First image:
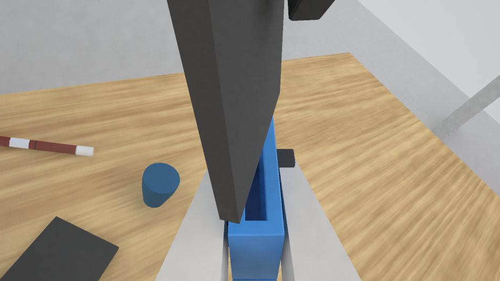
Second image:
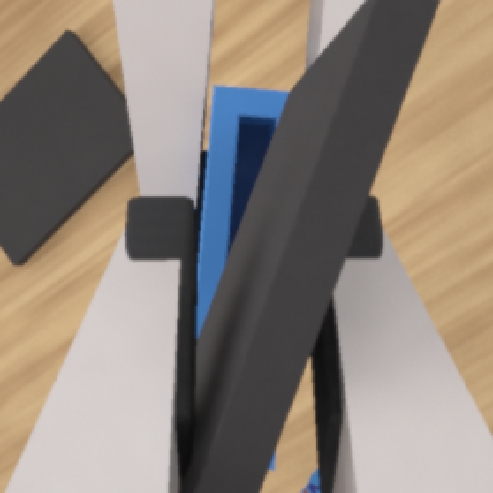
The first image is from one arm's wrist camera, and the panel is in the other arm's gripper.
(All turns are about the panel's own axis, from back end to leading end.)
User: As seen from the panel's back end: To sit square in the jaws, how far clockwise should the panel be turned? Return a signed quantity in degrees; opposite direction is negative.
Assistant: -20.7

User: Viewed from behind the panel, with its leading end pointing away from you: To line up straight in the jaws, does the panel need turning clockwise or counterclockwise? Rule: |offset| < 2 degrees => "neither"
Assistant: Counterclockwise

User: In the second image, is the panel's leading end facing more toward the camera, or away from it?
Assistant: Away

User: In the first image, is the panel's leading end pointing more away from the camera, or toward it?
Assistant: Away
